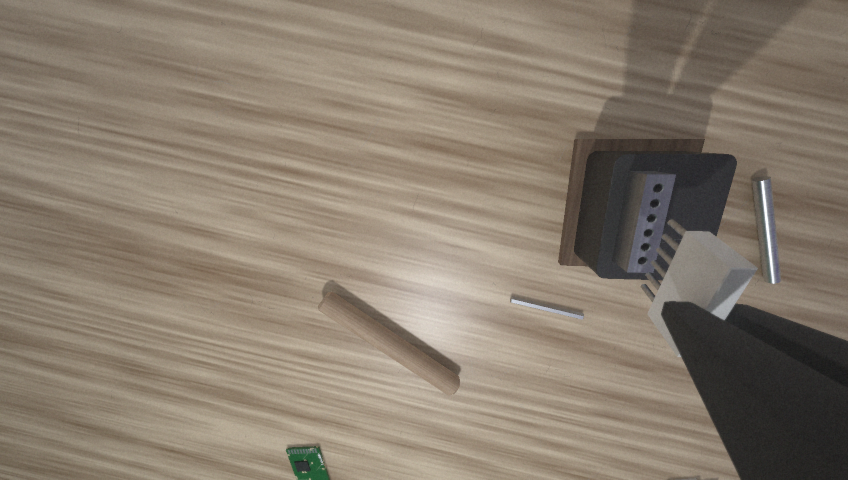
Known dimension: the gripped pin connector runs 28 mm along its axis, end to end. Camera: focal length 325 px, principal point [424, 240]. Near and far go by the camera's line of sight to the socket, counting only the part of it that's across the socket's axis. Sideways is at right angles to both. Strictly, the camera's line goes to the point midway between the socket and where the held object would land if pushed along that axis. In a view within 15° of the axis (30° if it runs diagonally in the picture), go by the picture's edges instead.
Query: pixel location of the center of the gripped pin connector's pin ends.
[656, 256]
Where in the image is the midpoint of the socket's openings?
[650, 226]
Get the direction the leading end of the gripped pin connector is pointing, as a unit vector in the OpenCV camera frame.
[0.07, -0.53, 0.85]
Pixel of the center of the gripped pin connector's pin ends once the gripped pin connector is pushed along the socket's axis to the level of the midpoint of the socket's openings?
[646, 250]
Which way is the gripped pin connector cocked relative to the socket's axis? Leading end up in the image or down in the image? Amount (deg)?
up, 12 degrees
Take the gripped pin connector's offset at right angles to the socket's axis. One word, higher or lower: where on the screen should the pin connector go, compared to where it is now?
higher
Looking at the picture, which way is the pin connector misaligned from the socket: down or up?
Down
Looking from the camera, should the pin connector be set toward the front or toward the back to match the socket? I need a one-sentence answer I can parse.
It should be set toward the front.
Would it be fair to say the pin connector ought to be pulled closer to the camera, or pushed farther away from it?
pulled
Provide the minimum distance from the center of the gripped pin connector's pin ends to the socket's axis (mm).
8.7 mm
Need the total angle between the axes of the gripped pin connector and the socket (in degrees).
14 degrees
